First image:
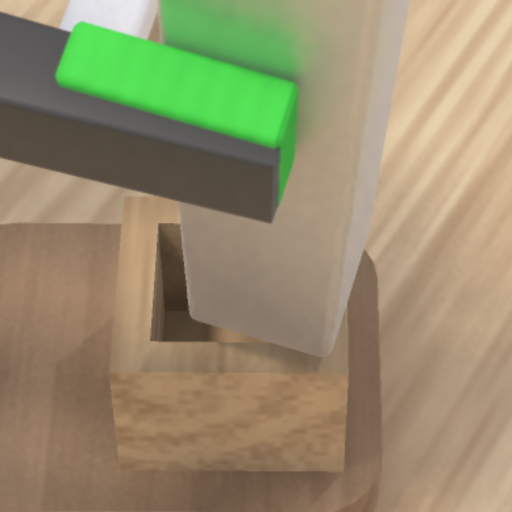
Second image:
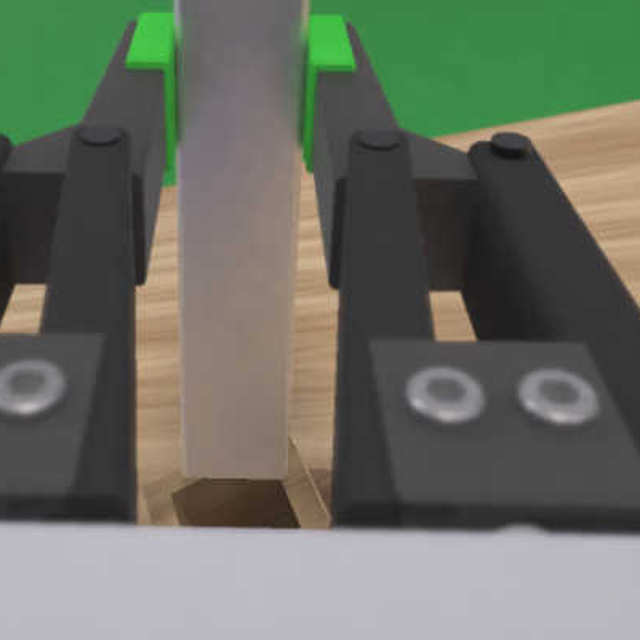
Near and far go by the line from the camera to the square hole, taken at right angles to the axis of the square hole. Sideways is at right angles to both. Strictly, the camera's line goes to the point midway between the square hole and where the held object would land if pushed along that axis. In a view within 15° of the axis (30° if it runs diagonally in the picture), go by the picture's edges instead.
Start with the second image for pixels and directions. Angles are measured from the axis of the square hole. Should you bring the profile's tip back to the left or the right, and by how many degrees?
The right, 22°
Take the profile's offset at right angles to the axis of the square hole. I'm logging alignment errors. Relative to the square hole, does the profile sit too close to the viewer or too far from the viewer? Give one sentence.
It sits too far from the viewer.
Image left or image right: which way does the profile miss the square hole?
Image right
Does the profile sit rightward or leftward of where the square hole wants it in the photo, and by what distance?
Rightward, 7 mm
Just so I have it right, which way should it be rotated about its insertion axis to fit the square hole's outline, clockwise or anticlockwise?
Anticlockwise
